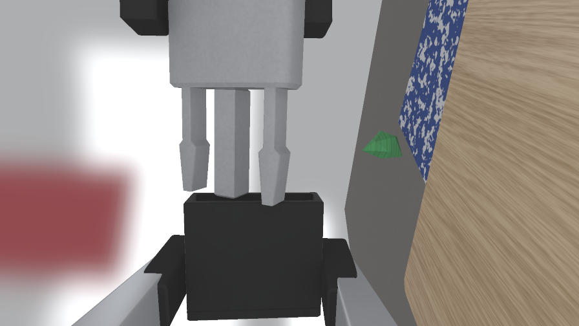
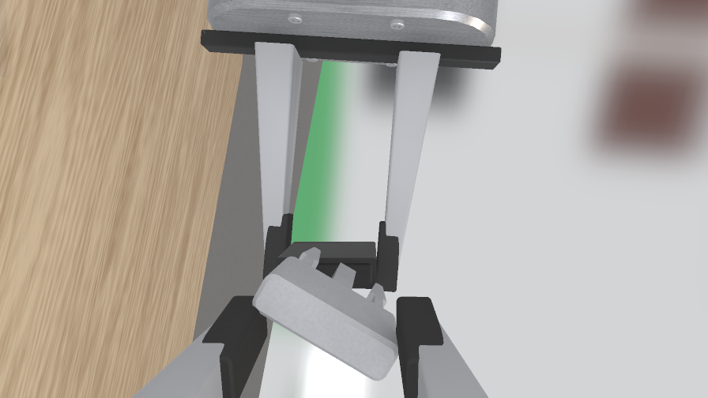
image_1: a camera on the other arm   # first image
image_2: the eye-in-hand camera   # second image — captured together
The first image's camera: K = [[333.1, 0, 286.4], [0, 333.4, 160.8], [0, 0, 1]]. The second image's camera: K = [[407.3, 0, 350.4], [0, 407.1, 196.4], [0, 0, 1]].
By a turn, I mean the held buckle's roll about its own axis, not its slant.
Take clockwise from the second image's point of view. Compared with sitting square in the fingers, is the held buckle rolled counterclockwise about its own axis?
no
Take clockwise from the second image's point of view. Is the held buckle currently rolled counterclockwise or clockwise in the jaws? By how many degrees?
clockwise, 30 degrees
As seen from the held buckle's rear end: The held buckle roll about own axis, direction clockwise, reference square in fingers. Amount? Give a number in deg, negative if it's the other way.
30
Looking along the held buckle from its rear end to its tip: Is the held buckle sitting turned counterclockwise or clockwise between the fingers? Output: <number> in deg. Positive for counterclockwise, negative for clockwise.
-30
